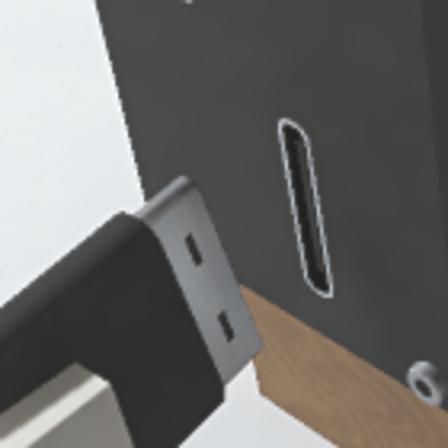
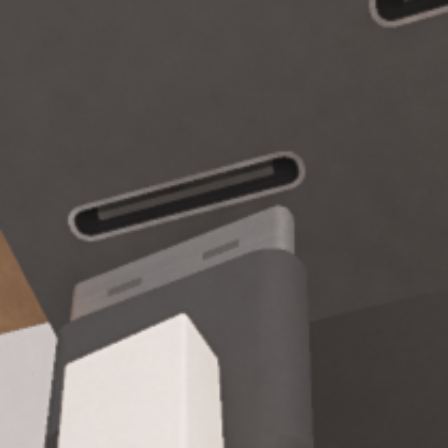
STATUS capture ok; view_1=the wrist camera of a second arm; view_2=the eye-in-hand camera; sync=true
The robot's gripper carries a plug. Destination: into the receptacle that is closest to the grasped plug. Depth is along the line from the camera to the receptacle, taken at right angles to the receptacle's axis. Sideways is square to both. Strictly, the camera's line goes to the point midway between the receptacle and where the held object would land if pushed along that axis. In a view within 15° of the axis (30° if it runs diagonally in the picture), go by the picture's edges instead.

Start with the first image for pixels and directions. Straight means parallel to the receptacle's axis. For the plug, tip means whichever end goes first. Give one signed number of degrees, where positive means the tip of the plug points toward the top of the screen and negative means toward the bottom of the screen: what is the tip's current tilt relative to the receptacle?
4

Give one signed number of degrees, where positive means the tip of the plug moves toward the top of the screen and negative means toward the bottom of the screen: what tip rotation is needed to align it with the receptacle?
-4

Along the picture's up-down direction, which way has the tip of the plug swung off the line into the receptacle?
Upward

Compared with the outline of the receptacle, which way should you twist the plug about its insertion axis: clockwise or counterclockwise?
Twist it clockwise.

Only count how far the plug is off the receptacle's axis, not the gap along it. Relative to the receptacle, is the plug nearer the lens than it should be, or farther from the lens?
Farther

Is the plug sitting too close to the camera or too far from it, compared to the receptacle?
Too far

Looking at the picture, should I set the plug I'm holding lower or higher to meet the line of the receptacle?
lower

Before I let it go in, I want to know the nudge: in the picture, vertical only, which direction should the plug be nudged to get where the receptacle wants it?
Down
